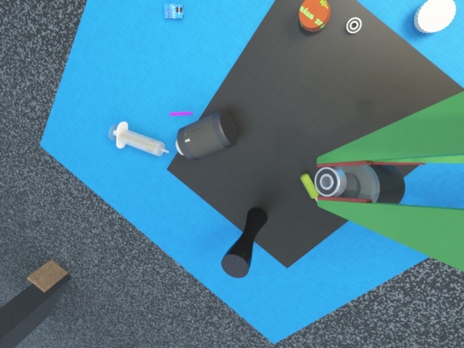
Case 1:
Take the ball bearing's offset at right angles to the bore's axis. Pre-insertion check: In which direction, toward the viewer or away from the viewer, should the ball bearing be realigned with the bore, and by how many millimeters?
Toward the viewer, 2.4 mm
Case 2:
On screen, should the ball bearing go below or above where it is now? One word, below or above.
below
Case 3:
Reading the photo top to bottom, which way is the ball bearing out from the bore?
Toward the top
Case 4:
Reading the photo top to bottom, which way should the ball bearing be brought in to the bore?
Toward the bottom
